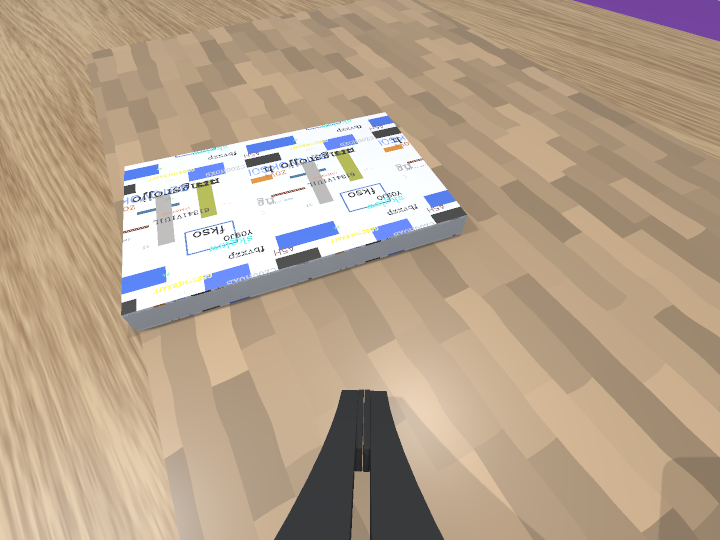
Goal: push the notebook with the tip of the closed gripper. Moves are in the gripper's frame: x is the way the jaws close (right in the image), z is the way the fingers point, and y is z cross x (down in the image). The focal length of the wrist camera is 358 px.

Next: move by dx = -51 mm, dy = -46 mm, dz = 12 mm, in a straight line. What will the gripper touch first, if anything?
Nothing
